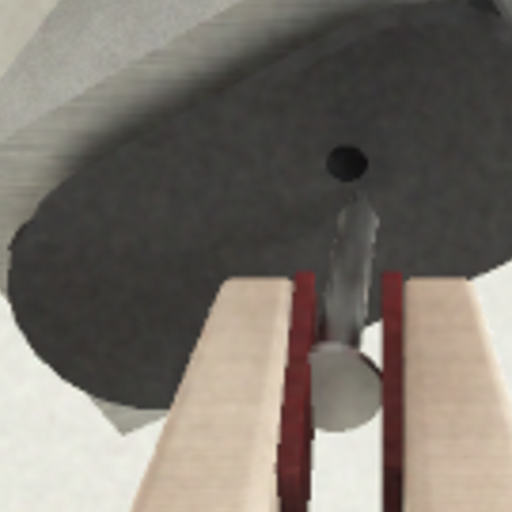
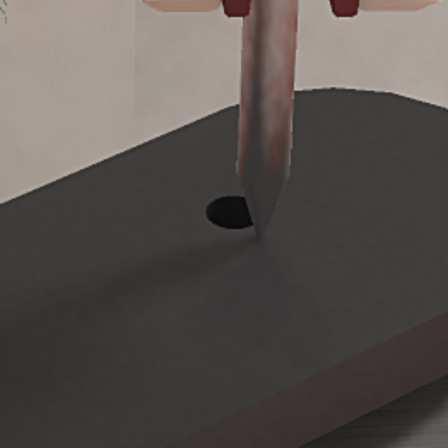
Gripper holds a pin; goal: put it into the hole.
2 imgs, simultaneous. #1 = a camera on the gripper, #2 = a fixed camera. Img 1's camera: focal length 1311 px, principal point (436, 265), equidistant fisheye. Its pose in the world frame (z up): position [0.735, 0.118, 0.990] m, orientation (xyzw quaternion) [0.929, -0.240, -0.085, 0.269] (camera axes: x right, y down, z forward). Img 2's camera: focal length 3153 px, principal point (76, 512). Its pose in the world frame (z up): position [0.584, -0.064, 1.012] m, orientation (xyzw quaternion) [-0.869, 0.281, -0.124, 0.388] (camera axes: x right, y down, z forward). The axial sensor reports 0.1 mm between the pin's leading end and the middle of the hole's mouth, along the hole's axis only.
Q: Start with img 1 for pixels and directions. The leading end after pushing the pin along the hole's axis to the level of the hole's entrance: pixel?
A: (362, 191)
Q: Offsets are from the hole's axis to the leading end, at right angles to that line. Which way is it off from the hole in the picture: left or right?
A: Right
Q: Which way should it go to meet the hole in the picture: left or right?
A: Left
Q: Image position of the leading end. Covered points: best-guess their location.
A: (362, 192)
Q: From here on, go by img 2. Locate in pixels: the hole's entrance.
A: (233, 212)
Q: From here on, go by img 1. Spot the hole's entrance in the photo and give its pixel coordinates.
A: (346, 163)
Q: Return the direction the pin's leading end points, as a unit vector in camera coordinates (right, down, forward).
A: [0.03, -0.54, 0.84]
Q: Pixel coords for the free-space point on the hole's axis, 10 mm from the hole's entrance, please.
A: (336, 218)
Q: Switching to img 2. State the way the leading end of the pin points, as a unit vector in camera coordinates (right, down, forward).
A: [0.00, 0.74, 0.67]
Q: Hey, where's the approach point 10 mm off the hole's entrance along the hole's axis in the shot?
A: (238, 91)
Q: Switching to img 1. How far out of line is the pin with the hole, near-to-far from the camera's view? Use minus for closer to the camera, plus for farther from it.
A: +2.7 mm
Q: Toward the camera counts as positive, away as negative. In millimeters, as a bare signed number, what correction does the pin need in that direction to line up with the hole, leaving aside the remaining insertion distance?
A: 2.7
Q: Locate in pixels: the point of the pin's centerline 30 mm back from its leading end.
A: (332, 388)
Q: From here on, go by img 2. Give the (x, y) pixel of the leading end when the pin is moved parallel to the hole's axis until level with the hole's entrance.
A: (260, 236)
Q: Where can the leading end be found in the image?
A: (260, 235)
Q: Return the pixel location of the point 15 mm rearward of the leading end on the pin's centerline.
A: (268, 50)
